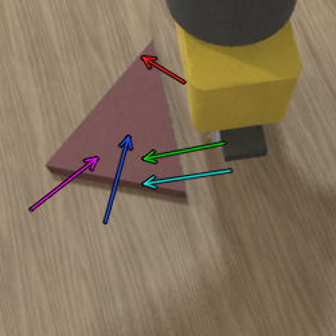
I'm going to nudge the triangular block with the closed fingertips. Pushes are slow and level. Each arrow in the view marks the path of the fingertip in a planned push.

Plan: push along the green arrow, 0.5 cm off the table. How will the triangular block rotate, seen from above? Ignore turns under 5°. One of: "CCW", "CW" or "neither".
CW
